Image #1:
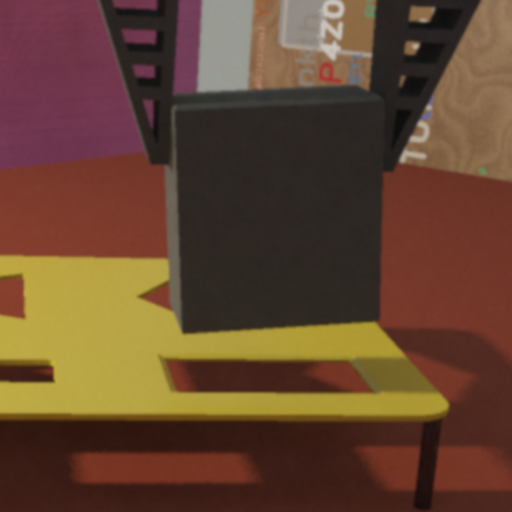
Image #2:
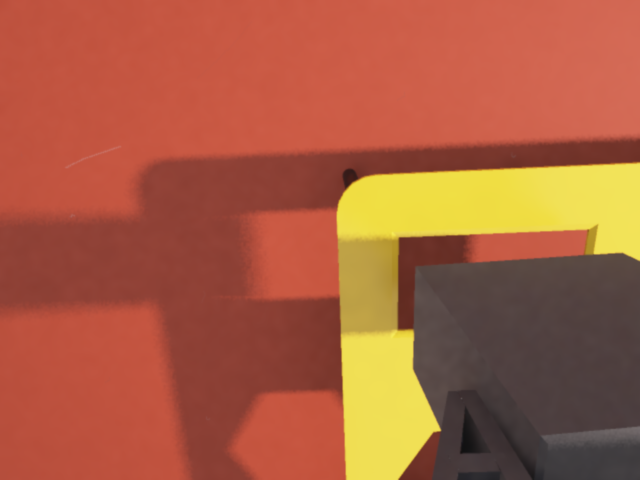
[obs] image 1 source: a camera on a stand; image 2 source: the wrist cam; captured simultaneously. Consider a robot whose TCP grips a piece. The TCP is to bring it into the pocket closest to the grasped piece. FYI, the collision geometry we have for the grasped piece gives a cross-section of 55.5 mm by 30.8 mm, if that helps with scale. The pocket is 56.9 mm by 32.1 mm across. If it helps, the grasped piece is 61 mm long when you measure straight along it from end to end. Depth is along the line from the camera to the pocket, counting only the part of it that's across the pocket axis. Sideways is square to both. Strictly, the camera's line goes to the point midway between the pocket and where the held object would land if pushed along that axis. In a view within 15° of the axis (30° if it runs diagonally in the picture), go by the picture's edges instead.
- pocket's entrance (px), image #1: [267, 372]
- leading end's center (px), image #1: [271, 313]
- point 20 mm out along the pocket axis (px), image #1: [272, 306]
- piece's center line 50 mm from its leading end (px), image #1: [270, 137]
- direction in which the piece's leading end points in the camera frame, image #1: [0.03, 0.93, 0.36]
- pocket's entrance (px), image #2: [490, 283]
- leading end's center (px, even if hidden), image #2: [513, 310]
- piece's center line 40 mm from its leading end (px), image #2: [614, 409]
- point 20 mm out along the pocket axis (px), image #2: [516, 314]
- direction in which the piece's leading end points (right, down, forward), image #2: [-0.08, -0.32, 0.94]
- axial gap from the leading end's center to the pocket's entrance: 17.8 mm
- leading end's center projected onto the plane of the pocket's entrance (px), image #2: [490, 283]
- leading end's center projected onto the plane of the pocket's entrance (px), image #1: [267, 372]
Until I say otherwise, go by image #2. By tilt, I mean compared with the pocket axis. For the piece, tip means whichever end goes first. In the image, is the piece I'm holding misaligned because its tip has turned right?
No
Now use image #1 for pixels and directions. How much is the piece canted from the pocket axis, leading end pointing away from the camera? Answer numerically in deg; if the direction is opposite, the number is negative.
1
